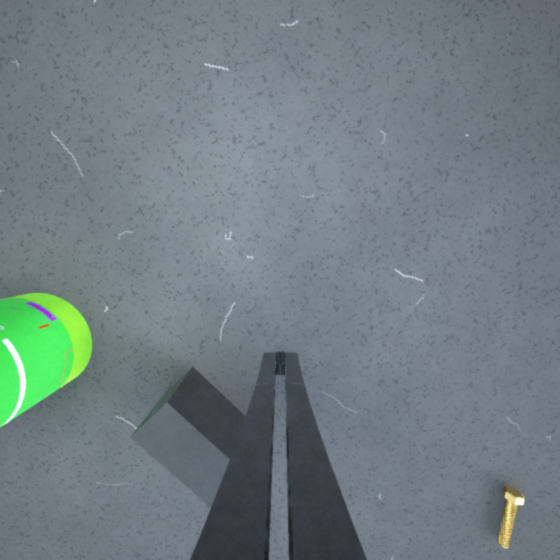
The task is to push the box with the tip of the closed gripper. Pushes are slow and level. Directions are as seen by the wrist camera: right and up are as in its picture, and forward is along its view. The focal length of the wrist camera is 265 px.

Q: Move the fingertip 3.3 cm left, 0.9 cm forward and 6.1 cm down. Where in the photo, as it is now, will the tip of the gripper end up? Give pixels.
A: [223, 458]

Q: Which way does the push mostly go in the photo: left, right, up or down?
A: down

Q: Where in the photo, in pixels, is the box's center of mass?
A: [206, 435]

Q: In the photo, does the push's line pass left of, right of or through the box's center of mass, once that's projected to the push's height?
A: Right of it

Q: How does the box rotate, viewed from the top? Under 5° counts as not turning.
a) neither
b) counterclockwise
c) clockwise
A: c
